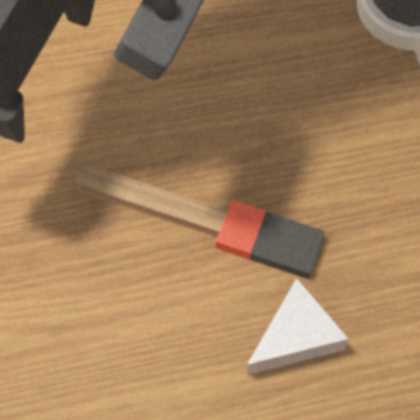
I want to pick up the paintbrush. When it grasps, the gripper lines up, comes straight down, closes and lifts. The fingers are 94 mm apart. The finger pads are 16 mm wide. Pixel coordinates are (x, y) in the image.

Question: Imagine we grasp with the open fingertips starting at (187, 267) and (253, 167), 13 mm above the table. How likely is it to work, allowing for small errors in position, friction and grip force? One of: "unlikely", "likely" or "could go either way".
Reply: could go either way
